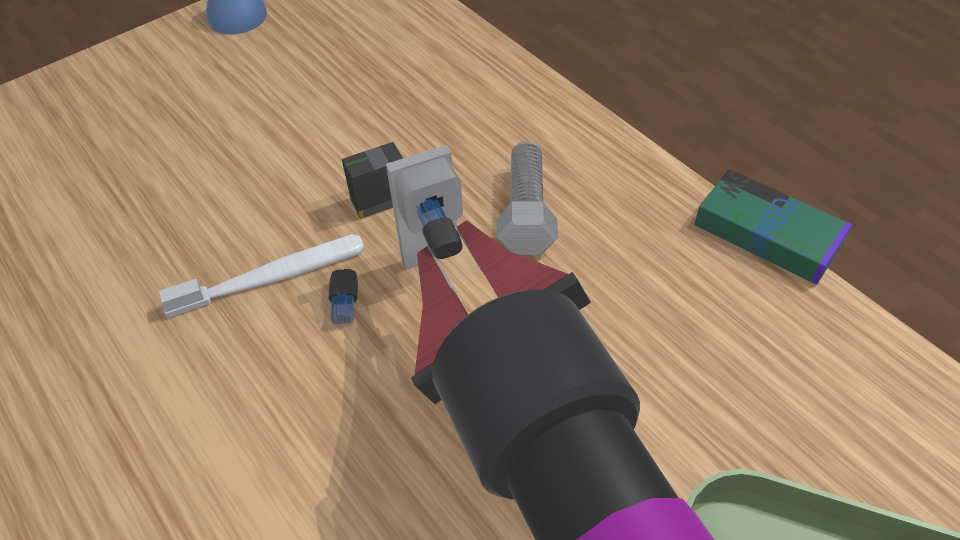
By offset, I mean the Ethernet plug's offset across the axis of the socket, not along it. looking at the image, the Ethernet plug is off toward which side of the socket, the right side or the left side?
the left side
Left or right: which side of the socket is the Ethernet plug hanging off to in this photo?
left
